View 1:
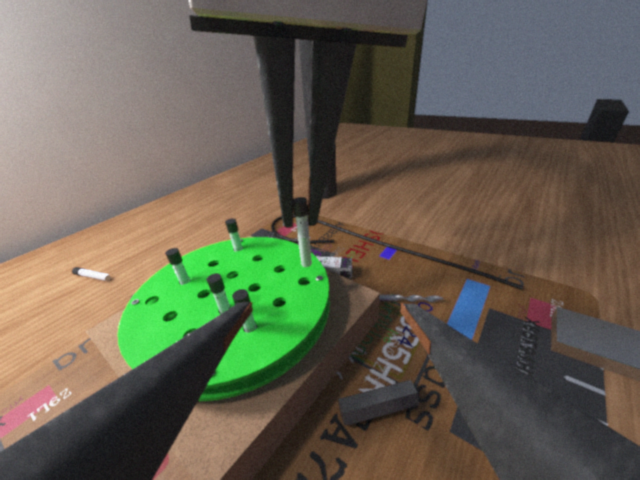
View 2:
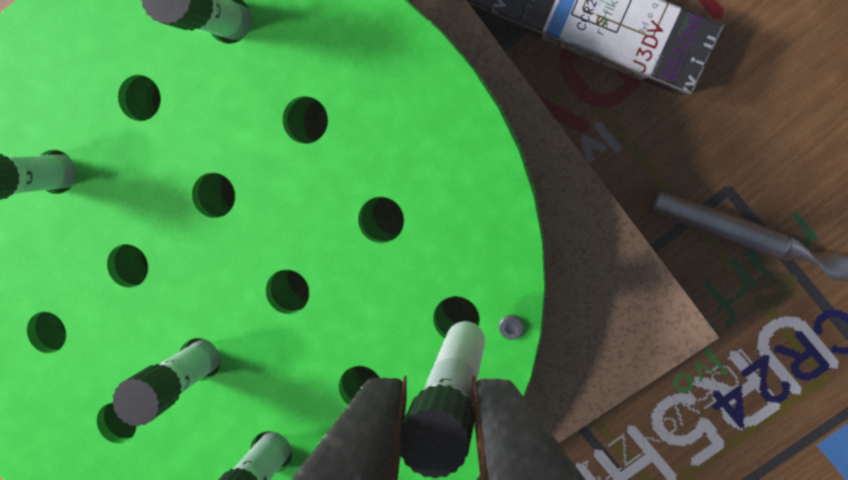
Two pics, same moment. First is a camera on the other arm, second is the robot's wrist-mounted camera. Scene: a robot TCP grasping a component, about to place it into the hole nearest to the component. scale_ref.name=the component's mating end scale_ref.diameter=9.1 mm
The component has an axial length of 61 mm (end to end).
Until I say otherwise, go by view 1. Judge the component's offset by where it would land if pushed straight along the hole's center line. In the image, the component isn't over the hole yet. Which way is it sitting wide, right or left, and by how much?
Right, 4.2 mm
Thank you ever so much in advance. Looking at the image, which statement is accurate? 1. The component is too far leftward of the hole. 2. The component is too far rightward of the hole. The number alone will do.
2
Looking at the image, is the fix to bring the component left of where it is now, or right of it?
The fix is to bring it left.
